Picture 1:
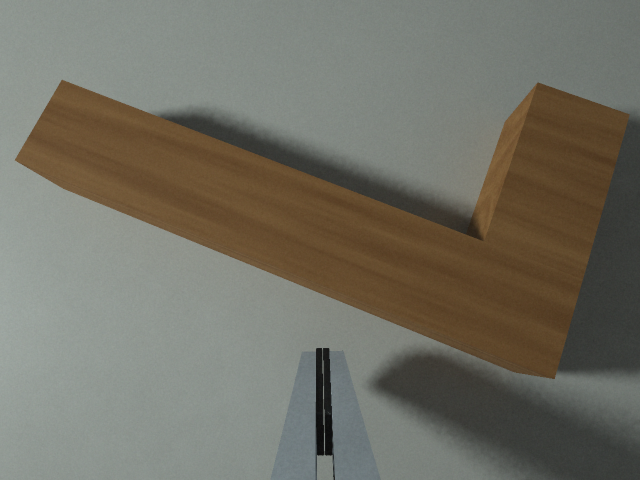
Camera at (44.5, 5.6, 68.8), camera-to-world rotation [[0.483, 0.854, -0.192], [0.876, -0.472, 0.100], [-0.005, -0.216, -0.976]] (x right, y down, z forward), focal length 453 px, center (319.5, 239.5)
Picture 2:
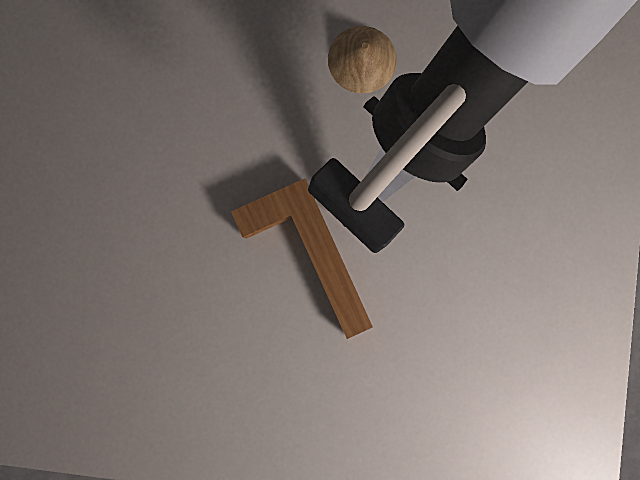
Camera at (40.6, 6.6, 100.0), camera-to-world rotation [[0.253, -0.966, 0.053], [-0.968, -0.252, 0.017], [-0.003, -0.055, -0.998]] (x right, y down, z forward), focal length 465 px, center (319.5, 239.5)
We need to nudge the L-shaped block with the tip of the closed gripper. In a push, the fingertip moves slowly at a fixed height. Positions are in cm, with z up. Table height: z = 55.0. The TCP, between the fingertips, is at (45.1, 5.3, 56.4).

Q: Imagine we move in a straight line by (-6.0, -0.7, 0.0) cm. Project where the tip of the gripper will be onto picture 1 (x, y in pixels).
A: (201, 187)

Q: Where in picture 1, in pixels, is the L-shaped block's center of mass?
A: (353, 219)

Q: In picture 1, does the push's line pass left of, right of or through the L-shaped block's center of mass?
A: Left of it

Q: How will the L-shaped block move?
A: It slides, and turns clockwise by about 15° (seen from above).

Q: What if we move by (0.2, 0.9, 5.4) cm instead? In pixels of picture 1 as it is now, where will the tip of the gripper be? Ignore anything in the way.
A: (383, 365)
